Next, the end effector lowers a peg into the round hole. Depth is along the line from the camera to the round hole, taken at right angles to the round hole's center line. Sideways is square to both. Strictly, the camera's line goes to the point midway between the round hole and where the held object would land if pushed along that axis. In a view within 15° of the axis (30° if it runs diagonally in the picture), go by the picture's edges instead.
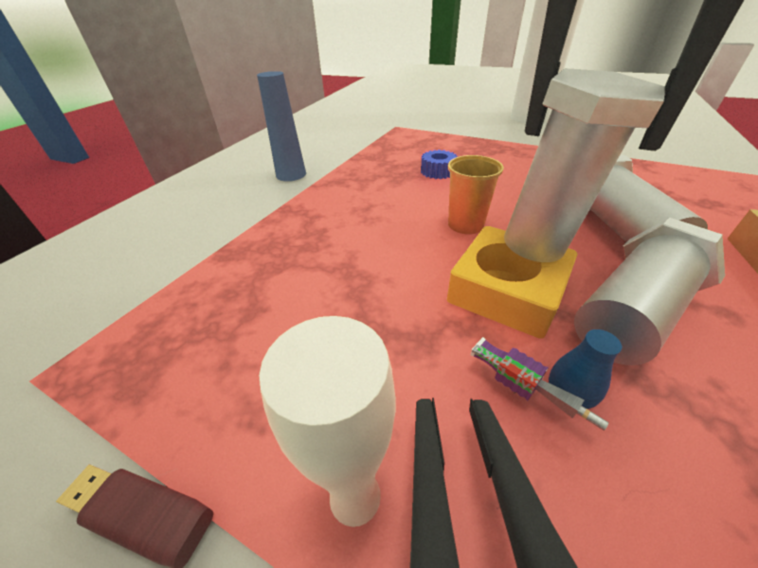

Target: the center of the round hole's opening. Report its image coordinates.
x=508, y=261

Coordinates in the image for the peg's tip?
x=534, y=243

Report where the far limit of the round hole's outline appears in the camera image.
x=513, y=244

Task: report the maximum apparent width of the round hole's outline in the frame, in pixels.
66 px

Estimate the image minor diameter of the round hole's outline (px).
37 px

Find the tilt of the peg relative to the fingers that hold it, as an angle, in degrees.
16.5 degrees

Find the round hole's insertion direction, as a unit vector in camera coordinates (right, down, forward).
[0.03, 0.75, 0.67]

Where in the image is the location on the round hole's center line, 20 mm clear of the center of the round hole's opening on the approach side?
x=517, y=227

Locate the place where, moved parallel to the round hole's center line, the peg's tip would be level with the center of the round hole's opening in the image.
x=532, y=247

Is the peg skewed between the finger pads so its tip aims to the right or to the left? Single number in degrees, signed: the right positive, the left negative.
-5.3

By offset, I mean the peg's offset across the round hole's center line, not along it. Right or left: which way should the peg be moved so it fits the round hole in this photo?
left

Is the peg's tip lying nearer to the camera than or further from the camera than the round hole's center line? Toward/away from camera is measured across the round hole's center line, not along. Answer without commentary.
further

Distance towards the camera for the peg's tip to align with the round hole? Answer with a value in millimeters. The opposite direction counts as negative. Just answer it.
16.8

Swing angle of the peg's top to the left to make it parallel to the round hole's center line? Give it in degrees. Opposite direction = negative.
5.3

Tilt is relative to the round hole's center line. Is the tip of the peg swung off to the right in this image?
No.

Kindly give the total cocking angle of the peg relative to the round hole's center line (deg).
5.4 degrees
